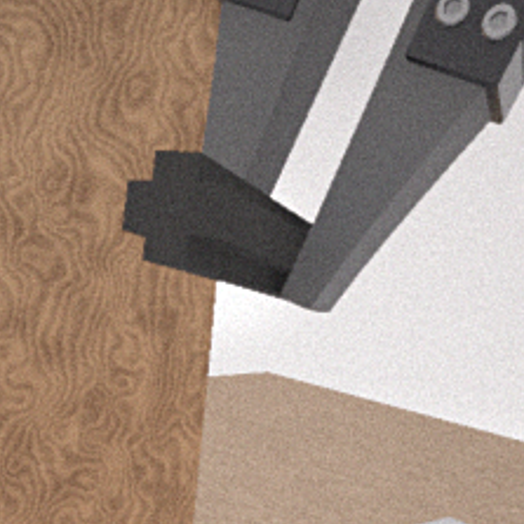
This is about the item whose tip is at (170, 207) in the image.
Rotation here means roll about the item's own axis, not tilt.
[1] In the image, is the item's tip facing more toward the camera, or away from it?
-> Toward

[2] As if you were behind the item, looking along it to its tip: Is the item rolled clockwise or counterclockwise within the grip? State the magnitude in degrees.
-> Clockwise, 16.9 degrees

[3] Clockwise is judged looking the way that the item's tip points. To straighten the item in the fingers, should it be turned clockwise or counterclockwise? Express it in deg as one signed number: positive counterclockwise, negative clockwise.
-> 16.9

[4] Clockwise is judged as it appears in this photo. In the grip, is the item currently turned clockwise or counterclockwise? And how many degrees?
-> Counterclockwise, 16.9 degrees
